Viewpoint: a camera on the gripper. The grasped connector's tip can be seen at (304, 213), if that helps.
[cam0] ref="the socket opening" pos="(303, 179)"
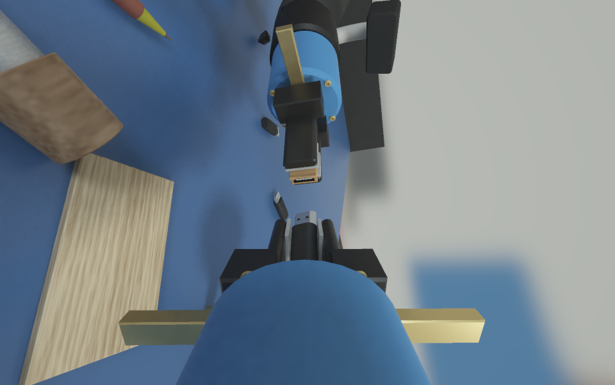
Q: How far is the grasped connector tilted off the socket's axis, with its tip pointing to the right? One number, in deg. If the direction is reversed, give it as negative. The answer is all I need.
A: 1
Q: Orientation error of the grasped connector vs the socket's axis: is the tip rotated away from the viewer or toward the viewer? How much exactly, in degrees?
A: away, 2°
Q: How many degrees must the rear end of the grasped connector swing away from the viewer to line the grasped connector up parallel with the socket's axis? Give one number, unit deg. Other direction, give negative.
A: 2
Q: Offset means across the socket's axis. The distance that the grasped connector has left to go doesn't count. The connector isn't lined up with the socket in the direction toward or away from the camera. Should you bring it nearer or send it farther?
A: Nearer
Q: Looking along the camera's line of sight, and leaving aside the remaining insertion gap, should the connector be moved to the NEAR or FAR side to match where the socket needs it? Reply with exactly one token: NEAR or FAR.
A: NEAR
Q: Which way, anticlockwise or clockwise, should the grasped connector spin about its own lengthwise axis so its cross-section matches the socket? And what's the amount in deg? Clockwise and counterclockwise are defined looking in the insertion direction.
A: clockwise, 20°
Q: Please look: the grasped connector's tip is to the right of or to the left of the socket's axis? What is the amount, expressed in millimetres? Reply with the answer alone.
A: right, 1 mm
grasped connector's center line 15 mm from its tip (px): (304, 235)
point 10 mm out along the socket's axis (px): (303, 192)
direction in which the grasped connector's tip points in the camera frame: [0.02, -0.84, 0.54]
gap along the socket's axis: 23 mm
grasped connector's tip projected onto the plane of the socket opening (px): (305, 183)
